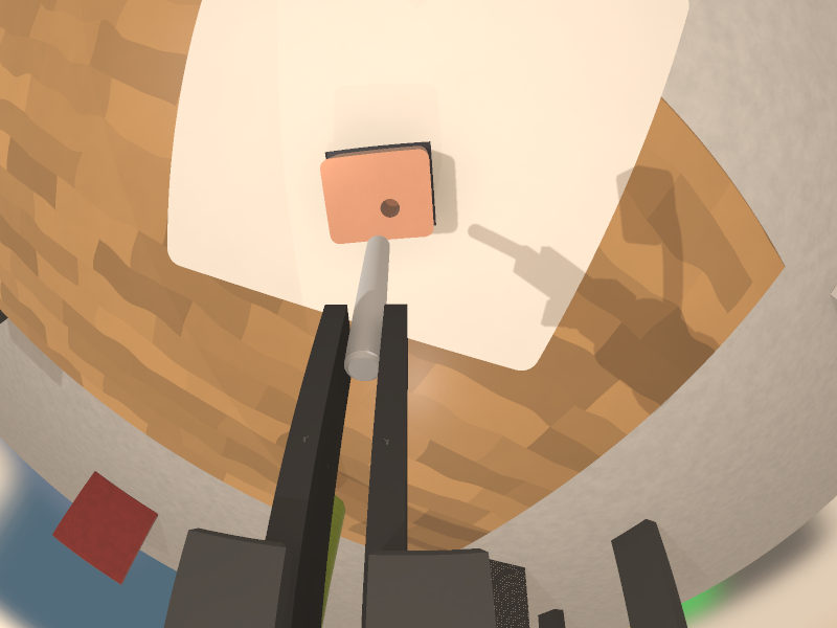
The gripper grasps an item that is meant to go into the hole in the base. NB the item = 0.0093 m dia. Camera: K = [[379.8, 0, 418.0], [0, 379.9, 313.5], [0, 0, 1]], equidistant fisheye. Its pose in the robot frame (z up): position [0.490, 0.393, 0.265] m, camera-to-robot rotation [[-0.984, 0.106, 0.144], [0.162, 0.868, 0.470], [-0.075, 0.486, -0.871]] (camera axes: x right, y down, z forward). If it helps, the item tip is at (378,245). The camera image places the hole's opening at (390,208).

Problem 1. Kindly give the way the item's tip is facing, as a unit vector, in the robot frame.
[0.11, -0.07, -0.99]
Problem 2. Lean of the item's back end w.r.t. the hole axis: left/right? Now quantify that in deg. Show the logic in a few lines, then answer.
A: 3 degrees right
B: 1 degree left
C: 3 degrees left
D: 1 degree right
Tip at (378,245)
50 mm back along its center line: (370,309)
If it were straight, that would be at (361,301)
The difference has a component of 7.7 px right
At about 3.45 px/mm, that's 7.7 / 3.45 = 2.2 mm
Its back end leans asin(2.2 / 50) = 3° that way, so its tip points left
Answer: A
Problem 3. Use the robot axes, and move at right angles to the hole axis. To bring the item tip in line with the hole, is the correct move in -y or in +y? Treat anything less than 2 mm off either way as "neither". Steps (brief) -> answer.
Move right ≈ 0.5 mm, along [-0.98, 0.16, -0.08]
Move down in the image ≈ -1.2 mm, along [0.16, 0.99, 0.01]
y: 0.5 × 0.16 + -1.2 × 0.99 = -1.1 mm
Answer: neither
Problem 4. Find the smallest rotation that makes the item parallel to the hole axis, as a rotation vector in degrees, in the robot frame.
[4, 2, 0]
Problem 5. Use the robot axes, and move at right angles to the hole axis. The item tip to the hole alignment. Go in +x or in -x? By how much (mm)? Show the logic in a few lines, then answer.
Move right ≈ 0.5 mm, along [-0.98, 0.16, -0.08]
Move down in the image ≈ -1.2 mm, along [0.16, 0.99, 0.01]
x: 0.5 × -0.98 + -1.2 × 0.16 = -0.7 mm
Answer: -x, 0.7 mm
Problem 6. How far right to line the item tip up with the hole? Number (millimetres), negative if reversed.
+0.5
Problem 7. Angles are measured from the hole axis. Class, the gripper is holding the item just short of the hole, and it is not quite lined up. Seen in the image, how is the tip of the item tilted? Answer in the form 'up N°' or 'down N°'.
up 3°
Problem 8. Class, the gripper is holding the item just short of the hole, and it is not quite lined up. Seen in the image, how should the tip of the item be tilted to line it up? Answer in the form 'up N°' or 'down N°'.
down 3°
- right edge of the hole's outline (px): (399,208)
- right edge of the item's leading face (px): (387,245)
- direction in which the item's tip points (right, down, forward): [-0.05, -0.53, 0.85]
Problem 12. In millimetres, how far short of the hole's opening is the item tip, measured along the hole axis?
Unclear when looking along the axis: about 43 to 66 mm. A look from the side would help.
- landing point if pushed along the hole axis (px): (389,210)
